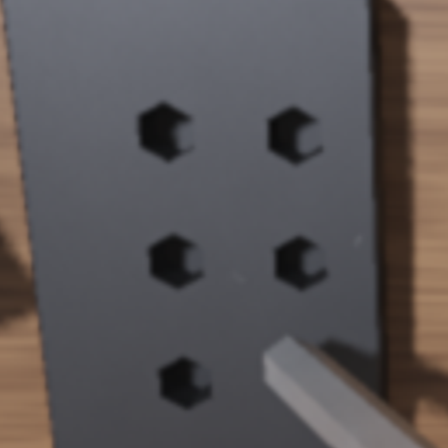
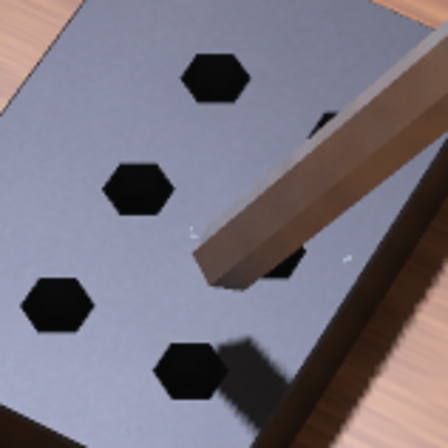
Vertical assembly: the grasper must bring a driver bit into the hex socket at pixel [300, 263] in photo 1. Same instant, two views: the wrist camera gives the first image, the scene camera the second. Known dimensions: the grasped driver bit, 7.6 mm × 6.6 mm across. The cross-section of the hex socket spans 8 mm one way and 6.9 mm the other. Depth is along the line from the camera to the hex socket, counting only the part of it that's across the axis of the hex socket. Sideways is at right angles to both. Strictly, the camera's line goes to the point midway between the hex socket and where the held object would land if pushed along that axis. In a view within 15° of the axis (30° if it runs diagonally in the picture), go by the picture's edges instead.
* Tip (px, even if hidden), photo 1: (289, 362)
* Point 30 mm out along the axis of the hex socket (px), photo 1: (263, 329)
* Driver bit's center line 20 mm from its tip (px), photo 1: (341, 409)
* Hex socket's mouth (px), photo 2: (269, 251)
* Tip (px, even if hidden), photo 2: (224, 259)
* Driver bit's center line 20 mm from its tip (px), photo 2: (311, 188)
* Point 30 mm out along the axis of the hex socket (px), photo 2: (284, 77)
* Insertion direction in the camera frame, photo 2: [0.00, 0.46, 0.89]
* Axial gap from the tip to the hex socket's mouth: 12 mm
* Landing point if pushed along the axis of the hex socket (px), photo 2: (220, 320)
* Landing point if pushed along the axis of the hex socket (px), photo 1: (302, 335)
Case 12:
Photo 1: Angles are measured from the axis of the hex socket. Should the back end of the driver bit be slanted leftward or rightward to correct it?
It should be slanted leftward.
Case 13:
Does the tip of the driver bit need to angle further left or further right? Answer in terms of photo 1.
Further right
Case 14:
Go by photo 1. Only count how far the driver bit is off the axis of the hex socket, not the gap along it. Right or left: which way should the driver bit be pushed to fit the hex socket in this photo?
It should be pushed to the left.
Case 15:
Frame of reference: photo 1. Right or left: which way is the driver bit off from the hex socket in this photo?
It's off to the right.
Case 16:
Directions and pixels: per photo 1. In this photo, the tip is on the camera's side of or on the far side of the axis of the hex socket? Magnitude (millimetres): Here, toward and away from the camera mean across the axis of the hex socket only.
9 mm to the far side
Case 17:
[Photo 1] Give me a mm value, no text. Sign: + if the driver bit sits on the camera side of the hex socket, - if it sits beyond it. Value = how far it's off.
-9
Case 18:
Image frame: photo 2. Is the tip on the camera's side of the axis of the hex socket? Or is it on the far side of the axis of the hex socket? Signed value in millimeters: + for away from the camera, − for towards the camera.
-9
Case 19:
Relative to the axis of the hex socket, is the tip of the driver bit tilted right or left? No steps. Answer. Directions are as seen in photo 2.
Left
